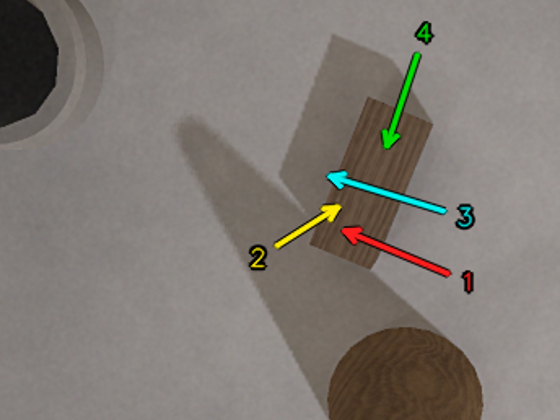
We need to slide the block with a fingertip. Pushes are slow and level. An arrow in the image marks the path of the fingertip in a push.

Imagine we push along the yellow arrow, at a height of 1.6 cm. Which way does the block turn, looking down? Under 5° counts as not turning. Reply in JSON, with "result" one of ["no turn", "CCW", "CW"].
{"result": "CCW"}
